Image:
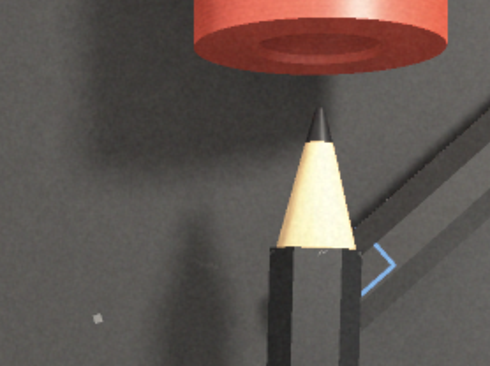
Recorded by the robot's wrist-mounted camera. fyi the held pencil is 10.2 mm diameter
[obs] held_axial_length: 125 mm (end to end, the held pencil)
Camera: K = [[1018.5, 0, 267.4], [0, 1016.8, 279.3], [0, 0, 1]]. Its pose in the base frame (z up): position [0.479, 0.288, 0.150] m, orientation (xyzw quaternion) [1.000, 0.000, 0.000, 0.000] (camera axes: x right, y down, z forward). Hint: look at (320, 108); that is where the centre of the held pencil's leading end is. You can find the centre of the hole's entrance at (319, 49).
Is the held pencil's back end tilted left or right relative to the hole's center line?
Left
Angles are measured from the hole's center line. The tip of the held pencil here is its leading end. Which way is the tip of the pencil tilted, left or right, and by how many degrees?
Right, 1.6 degrees
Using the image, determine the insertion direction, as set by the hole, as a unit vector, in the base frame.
[0.00, 1.00, 0.00]
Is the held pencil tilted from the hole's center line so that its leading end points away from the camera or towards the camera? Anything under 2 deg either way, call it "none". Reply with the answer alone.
none
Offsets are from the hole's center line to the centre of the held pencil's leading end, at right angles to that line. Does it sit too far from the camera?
No.
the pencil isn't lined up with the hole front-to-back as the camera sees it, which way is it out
forward, toward the camera
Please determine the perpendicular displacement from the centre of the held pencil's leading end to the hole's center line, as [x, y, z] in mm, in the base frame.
[0.1, 0.0, -1.9]
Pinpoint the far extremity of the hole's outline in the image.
(319, 62)
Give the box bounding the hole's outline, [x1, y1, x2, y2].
[259, 35, 381, 62]
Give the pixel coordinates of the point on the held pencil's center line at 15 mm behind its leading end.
(316, 244)
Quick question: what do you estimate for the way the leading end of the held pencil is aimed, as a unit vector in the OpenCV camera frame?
[0.03, -1.00, 0.00]
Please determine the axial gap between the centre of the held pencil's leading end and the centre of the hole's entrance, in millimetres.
7.0
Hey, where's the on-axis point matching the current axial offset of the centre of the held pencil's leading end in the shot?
(319, 111)
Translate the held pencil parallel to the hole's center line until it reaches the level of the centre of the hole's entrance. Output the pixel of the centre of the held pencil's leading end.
(320, 45)
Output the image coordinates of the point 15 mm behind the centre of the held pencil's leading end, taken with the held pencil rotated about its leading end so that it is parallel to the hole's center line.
(320, 244)
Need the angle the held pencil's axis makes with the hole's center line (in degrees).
1.6
